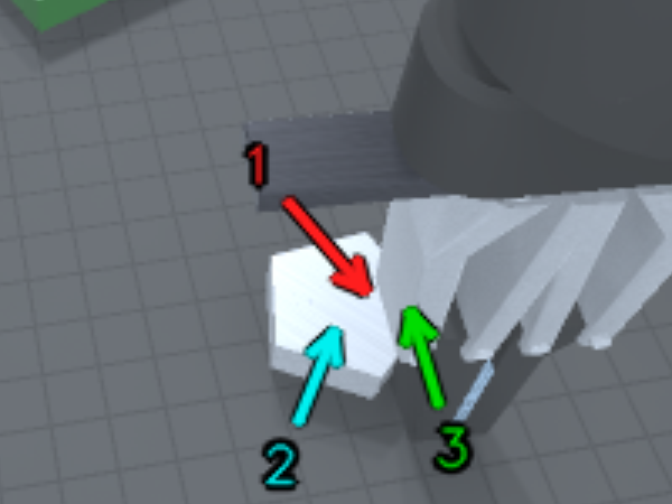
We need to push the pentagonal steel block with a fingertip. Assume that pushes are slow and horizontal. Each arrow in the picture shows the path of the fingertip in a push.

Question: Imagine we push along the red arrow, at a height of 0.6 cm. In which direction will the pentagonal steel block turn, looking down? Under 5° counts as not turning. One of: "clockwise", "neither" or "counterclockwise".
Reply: clockwise
